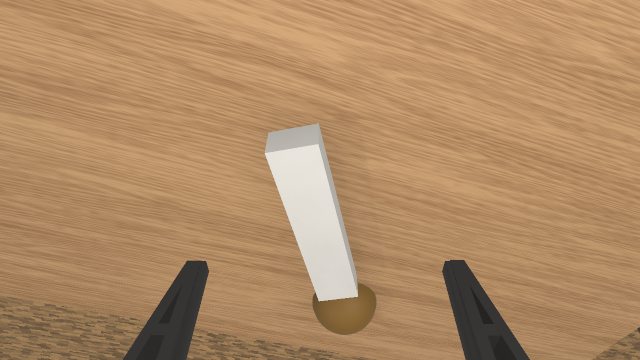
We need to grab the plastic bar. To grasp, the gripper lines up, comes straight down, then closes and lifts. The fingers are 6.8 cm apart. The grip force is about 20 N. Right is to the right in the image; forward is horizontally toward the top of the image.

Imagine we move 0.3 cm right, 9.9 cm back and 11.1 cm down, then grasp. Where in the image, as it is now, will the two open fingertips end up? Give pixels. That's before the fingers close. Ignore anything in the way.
[275, 226] and [381, 226]

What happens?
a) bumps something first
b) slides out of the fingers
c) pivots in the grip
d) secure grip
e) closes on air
d

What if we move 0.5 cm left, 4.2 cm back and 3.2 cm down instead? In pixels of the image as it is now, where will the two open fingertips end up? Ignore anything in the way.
[229, 269] and [394, 269]

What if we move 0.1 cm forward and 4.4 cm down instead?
[232, 169] and [417, 168]

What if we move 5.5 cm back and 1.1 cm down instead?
[237, 331] and [411, 332]
